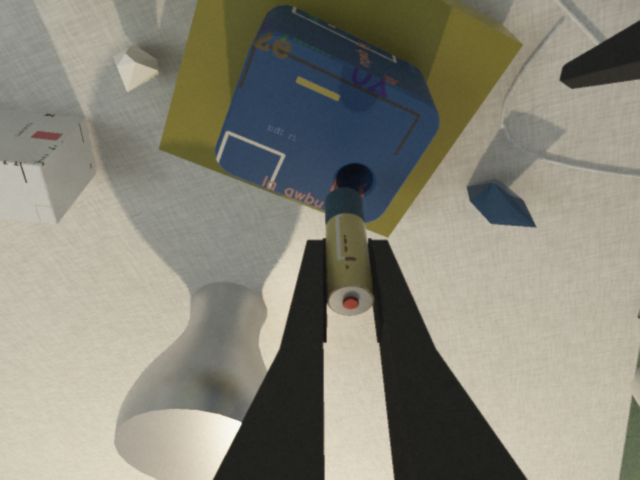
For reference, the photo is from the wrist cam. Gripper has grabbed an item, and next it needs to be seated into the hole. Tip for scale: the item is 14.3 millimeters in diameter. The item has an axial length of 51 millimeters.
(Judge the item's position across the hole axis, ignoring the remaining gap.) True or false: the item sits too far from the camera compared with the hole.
False
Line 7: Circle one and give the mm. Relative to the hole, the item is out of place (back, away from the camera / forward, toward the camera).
Forward, toward the camera, 3.7 mm
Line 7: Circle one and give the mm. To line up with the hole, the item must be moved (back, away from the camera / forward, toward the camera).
Back, away from the camera, 3.7 mm
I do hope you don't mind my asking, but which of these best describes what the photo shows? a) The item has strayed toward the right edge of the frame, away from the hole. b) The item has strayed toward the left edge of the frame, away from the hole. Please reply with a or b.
b
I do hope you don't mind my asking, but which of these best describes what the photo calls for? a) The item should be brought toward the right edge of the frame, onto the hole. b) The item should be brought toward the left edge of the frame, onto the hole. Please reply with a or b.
a
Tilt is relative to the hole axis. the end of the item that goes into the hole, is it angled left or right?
left
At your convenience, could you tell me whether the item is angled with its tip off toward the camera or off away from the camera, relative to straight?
Toward
